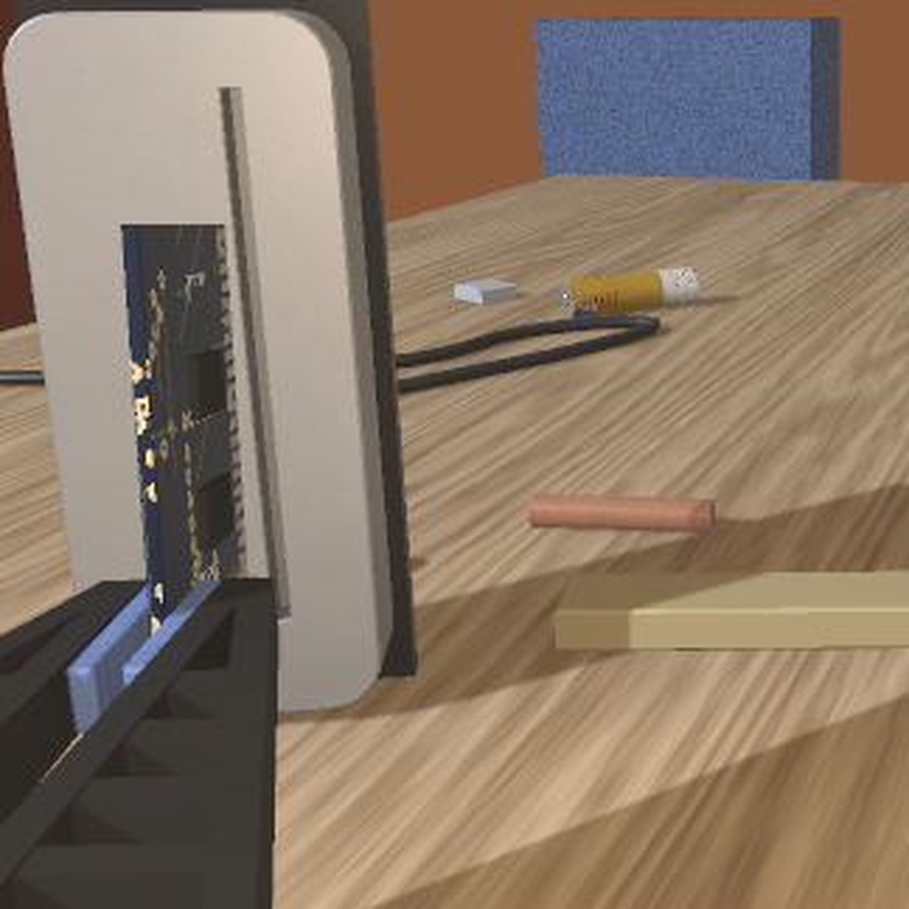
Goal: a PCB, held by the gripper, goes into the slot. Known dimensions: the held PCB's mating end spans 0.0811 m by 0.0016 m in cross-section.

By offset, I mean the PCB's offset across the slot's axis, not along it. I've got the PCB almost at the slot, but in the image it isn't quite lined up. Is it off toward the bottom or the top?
bottom
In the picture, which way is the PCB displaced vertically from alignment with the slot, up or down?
Down
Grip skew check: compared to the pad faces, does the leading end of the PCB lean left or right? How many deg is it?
6° left
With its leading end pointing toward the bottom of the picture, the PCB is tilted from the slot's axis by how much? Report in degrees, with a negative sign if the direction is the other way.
8
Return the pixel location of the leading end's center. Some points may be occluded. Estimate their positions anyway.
(240, 564)
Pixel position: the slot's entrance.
(257, 366)
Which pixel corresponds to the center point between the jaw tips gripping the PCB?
(190, 608)
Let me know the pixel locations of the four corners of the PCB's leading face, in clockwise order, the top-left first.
(212, 240), (226, 240), (267, 873), (254, 874)
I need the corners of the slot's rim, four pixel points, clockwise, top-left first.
(220, 95), (240, 95), (290, 614), (272, 615)
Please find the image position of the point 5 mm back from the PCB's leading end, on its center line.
(230, 574)
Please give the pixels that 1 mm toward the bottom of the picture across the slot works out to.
6.5
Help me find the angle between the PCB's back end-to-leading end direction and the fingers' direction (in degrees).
11
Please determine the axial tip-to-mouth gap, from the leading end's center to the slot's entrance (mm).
51.4
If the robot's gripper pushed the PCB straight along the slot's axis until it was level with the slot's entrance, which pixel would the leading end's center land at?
(314, 441)
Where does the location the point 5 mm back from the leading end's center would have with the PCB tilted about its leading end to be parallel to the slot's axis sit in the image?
(231, 580)
